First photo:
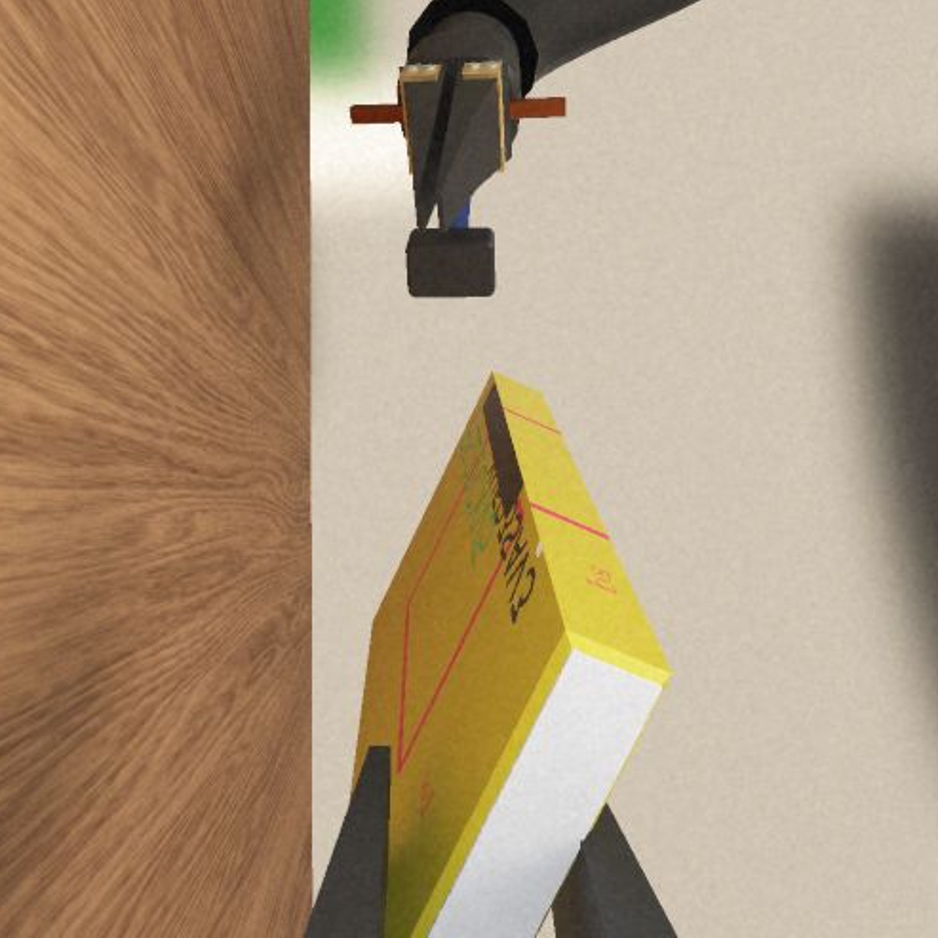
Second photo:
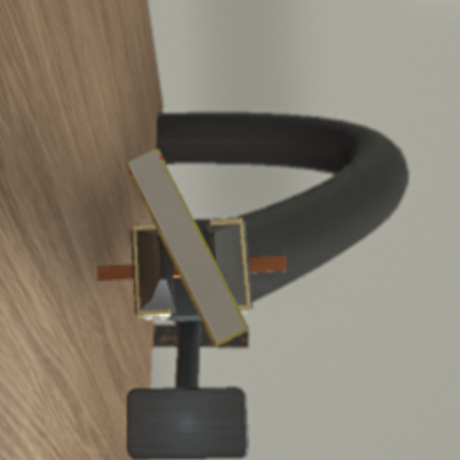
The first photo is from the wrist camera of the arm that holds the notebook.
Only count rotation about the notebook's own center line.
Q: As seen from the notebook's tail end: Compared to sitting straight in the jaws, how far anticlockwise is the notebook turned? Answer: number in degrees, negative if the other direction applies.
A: -23.0

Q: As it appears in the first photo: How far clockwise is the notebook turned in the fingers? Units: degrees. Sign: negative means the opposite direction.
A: 23.0

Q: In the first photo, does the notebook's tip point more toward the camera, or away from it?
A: away
